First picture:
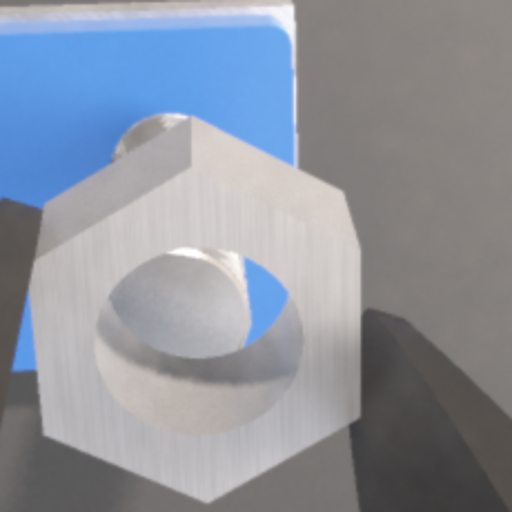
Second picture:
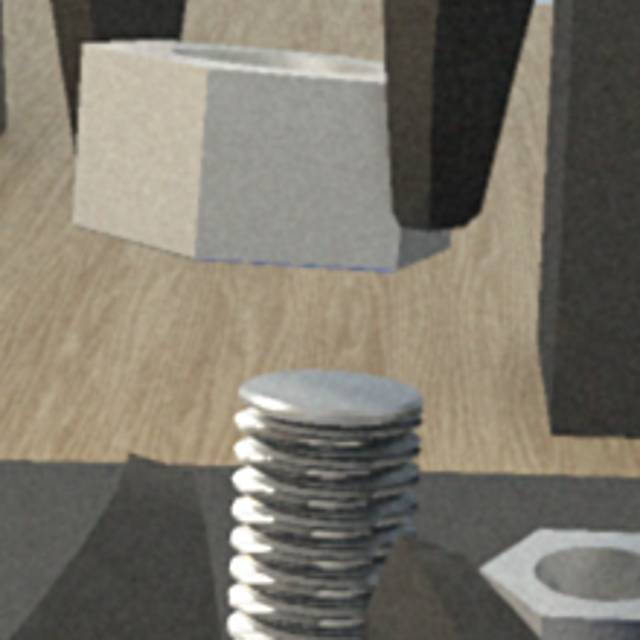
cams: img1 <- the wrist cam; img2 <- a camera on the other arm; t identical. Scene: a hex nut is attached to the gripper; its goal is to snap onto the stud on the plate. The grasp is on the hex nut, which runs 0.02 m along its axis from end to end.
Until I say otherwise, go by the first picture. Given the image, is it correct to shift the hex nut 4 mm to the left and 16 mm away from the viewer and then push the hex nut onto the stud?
Yes. It's already straight, so go ahead.
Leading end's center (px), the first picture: (199, 275)
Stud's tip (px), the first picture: (173, 320)
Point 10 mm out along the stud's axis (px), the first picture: (174, 348)
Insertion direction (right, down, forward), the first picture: [-0.12, -0.35, 0.93]
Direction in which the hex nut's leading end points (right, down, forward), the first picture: [-0.10, -0.37, 0.92]
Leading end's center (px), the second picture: (266, 238)
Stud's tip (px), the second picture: (331, 389)
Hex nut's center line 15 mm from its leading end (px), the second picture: (276, 108)
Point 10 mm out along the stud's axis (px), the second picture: (336, 310)
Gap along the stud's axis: 21 mm
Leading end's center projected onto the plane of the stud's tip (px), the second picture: (258, 411)
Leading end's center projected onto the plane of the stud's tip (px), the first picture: (195, 222)
